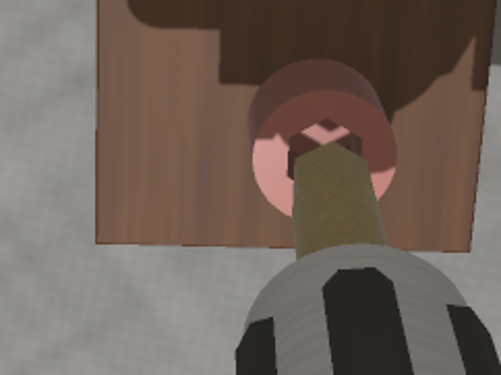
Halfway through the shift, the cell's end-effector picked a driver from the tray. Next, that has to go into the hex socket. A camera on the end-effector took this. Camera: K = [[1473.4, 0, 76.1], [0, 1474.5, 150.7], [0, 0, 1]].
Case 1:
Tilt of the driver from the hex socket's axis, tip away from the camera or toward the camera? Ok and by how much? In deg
1 degree toward
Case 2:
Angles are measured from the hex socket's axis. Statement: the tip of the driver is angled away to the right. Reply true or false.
true
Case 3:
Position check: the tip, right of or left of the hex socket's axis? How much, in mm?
0 mm
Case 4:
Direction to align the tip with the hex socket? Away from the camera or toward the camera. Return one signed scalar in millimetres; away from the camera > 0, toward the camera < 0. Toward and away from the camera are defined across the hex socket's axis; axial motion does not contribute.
0
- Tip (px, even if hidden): (329, 176)
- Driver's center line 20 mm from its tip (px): (341, 252)
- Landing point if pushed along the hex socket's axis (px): (323, 157)
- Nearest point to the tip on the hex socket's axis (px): (329, 176)
